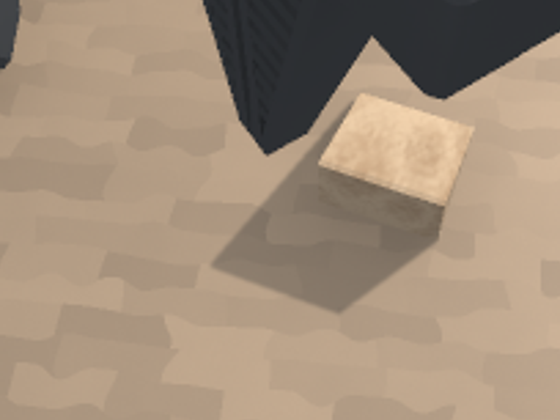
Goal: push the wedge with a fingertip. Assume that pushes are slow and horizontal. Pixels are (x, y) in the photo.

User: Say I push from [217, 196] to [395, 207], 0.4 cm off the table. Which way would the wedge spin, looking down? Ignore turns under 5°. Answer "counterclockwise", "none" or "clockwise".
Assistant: counterclockwise
